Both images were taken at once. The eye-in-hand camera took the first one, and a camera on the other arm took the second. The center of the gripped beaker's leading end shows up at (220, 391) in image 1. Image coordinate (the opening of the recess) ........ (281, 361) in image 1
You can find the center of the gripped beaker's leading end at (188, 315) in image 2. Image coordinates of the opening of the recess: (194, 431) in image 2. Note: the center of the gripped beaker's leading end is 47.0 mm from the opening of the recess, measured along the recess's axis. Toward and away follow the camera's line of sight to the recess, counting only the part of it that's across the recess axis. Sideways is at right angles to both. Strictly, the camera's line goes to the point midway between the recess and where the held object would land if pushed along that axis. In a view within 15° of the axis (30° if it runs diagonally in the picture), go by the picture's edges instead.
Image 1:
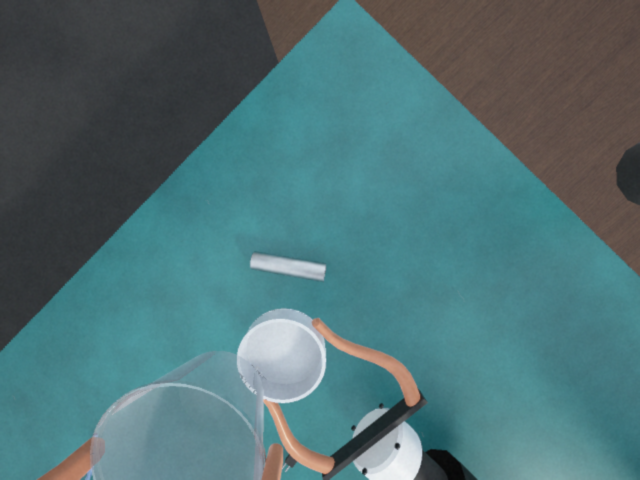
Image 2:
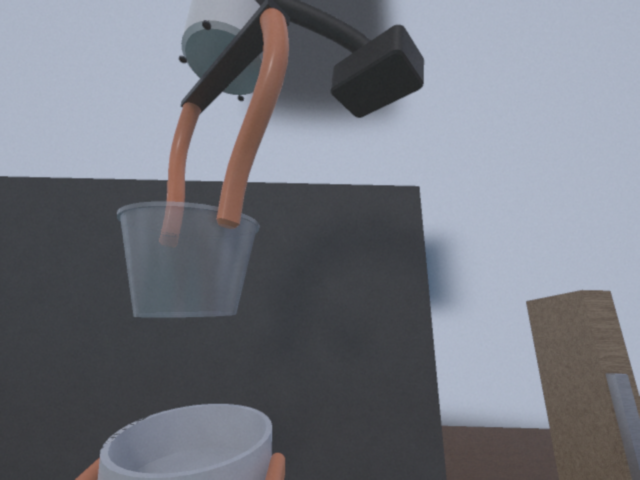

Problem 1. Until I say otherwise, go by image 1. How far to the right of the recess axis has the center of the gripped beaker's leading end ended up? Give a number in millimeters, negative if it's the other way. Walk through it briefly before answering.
Leading end at (220, 391), recess at (281, 361)
Gap along the axis ≈ 47.0 mm
Pushed straight in, it lands at (241, 353)
Its miss has a component of 39.9 px left
Scale that way ≈ 1.37 px/mm
Offset = 39.9 / 1.37 = 29.1 mm
Answer: -29.1
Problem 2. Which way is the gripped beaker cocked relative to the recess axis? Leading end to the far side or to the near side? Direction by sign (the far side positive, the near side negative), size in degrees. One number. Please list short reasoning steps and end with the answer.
If it were straight, the gripped beaker would be seen about 37° from end-on
It's seen about 37° from end-on
Its rear end leans 37 - 37 = 0°
Answer: 0
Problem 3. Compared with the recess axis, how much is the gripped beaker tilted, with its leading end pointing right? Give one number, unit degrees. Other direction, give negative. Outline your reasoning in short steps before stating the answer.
Leading end at (220, 391)
50 mm back along its center line: (177, 465)
If it were straight, that would be at (179, 466)
The difference has a component of 2.2 px left
At about 2.48 px/mm, that's 2.2 / 2.48 = 0.9 mm
Its rear end leans asin(0.9 / 50) = 1° that way, so its leading end points right
Answer: 1
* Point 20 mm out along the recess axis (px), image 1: (277, 376)
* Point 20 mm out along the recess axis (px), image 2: (197, 381)
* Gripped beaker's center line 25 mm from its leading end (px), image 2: (191, 268)
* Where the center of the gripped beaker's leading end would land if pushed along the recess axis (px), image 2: (181, 409)
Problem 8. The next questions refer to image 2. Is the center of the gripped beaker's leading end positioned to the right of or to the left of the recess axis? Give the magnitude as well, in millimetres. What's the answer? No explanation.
Left, 6.0 mm
